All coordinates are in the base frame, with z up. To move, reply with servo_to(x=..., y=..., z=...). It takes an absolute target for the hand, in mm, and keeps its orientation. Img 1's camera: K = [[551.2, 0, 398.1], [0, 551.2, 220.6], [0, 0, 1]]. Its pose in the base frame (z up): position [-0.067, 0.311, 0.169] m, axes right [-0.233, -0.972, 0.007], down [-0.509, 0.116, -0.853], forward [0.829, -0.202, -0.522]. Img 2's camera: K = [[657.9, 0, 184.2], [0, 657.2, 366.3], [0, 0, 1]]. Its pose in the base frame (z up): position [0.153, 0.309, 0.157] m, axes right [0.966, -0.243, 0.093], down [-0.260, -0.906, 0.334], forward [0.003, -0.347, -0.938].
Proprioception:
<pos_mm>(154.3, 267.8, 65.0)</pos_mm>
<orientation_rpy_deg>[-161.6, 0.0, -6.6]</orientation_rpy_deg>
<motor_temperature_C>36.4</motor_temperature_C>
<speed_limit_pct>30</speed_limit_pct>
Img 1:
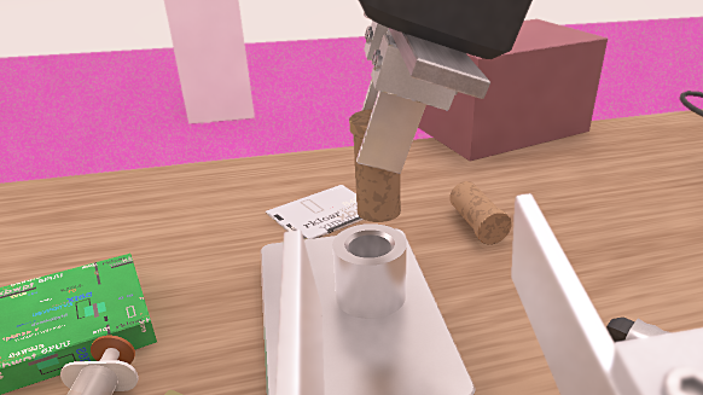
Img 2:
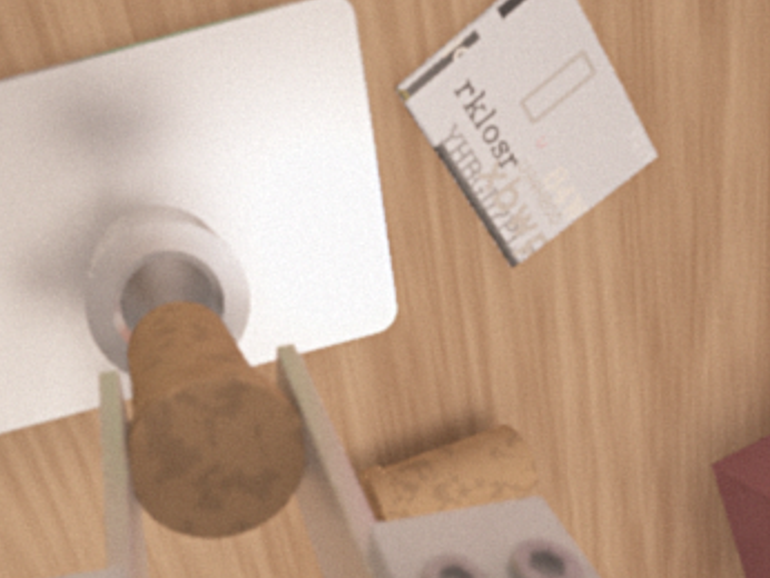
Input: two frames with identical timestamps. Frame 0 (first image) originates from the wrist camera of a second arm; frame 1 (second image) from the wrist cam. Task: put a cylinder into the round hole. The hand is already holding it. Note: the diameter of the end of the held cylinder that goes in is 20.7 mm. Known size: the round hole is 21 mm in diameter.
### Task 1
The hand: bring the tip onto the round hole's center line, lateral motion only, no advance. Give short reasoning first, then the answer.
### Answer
Now at (154.3, 267.8, 65.0)
Move by (0.3, 4.8, 0.0)
x: 154.3 + 0.3 = 154.6
y: 267.8 + 4.8 = 272.6
z: 65.0 + 0.0 = 65.0
Answer: servo_to(x=154.6, y=272.6, z=65.0)
